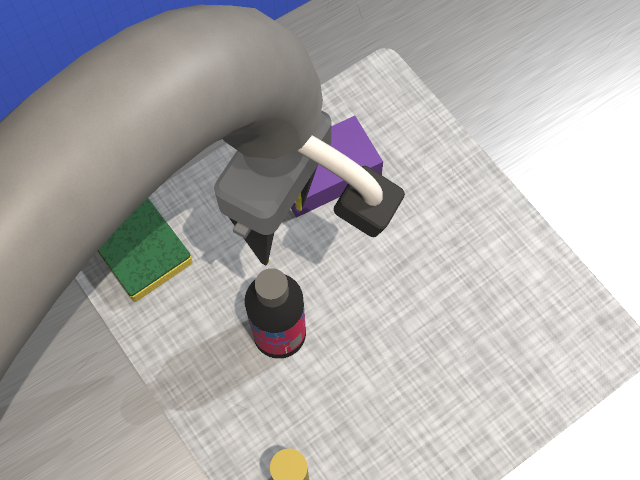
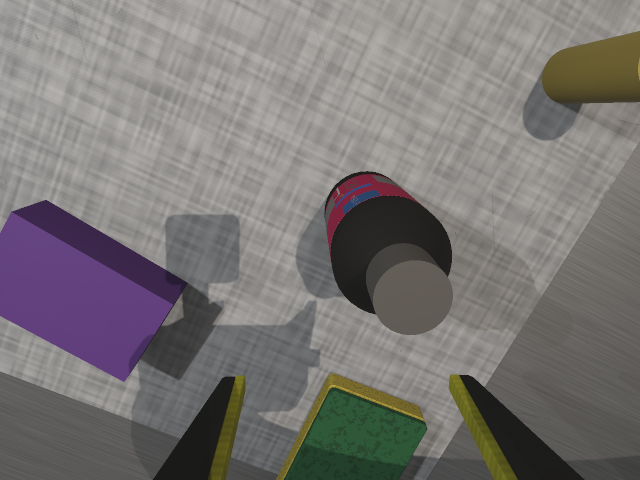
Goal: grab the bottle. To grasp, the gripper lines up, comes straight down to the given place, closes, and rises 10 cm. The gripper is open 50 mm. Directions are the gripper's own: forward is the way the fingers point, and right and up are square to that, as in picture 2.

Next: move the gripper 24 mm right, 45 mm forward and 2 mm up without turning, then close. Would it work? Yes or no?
No
